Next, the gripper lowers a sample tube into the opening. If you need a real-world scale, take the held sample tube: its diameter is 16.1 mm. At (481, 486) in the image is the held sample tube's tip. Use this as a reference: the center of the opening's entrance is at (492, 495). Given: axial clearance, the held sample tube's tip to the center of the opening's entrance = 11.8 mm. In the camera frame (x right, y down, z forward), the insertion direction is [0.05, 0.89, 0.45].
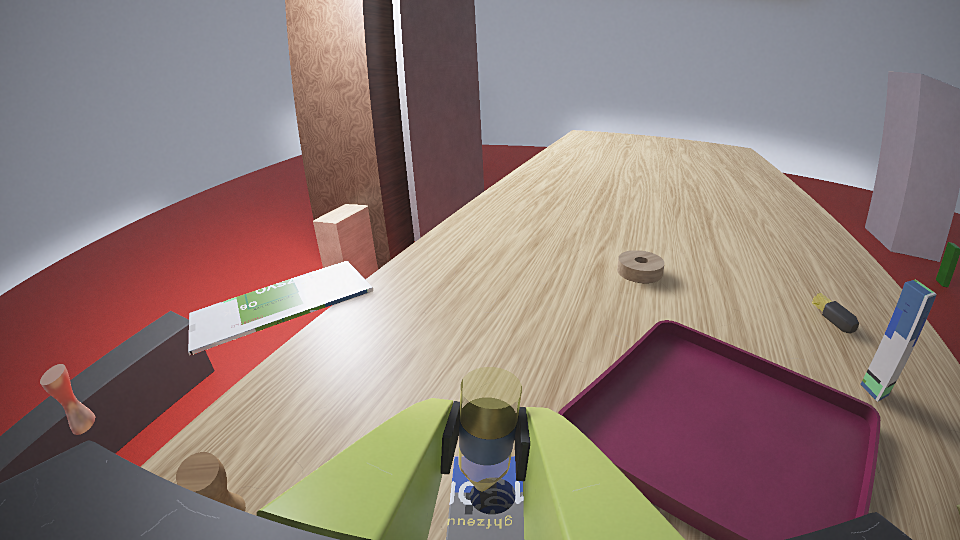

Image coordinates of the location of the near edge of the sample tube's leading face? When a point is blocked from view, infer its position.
(482, 491)
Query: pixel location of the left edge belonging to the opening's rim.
(469, 496)
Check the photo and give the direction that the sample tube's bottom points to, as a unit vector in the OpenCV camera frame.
[-0.05, 0.89, 0.45]
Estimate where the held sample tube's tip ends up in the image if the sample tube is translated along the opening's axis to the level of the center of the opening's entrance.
(483, 503)
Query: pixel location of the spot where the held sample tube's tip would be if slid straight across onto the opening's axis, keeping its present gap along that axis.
(491, 477)
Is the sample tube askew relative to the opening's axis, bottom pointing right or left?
Left
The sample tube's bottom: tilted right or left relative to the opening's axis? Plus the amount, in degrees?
5.7 degrees left
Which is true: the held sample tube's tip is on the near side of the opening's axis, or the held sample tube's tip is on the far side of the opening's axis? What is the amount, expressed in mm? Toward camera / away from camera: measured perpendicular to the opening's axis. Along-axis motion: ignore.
3.4 mm to the near side
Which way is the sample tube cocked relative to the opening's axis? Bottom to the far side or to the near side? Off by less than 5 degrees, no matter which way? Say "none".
none
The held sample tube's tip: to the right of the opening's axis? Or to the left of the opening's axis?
Left
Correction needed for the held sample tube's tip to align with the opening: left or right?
Right
